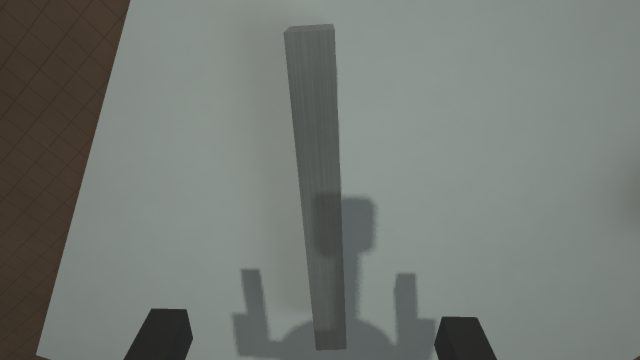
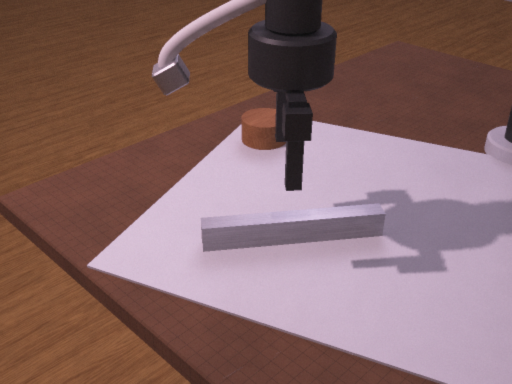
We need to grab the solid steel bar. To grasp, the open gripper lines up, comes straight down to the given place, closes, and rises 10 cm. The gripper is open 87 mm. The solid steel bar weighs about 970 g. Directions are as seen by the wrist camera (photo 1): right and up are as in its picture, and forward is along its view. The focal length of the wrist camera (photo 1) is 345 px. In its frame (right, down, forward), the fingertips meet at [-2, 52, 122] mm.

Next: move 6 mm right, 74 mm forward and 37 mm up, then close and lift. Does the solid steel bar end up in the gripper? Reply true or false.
true

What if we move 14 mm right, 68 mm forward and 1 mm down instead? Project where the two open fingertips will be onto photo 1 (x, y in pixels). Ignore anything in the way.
[263, 273] and [421, 277]

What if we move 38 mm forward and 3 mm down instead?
[221, 296] and [409, 301]

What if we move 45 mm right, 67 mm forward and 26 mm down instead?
[319, 319] and [478, 324]

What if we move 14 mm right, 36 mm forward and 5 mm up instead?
[251, 279] and [441, 284]

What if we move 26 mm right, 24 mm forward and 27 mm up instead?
[274, 236] and [480, 241]
